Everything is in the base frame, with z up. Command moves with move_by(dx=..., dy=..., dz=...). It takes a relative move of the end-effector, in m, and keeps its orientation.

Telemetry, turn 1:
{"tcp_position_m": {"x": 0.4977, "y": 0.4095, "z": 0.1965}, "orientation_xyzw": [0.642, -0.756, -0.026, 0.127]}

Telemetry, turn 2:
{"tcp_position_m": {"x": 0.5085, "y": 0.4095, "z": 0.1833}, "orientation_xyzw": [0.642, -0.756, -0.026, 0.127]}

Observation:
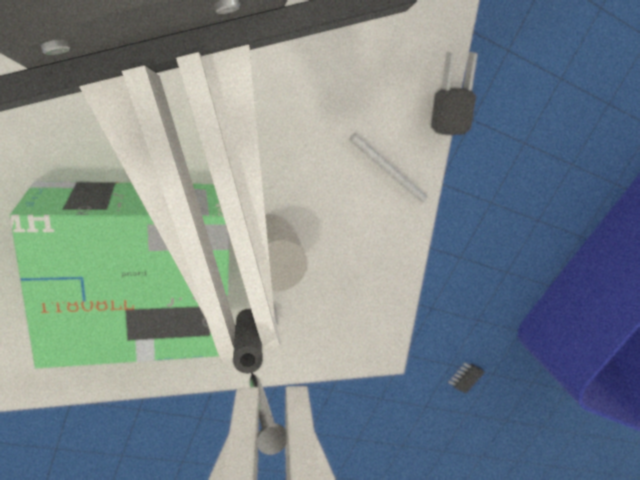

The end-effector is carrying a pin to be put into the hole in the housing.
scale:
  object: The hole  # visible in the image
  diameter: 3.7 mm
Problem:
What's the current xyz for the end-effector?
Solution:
{"x": 0.5085, "y": 0.4095, "z": 0.1833}
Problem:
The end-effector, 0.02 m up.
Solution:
move_by(dx=0.0000, dy=0.0000, dz=0.0200)
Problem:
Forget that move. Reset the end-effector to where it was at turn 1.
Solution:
move_by(dx=-0.0108, dy=0.0000, dz=0.0132)
